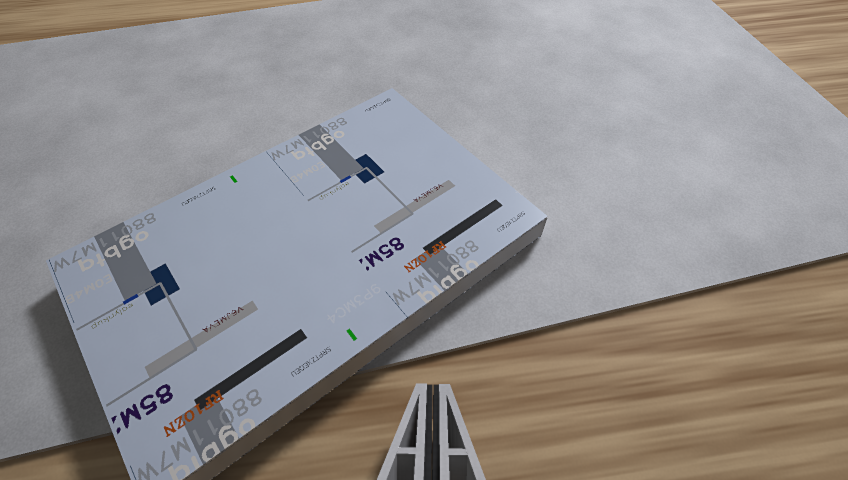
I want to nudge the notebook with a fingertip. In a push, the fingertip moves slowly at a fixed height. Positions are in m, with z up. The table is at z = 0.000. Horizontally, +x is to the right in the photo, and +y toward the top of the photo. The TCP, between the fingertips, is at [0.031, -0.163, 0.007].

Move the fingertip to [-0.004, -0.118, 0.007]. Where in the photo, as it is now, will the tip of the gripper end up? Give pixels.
[333, 279]

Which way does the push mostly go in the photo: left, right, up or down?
up

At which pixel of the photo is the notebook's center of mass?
[307, 247]

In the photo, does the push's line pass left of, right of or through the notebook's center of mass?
Through it

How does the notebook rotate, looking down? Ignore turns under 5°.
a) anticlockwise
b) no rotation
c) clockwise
b
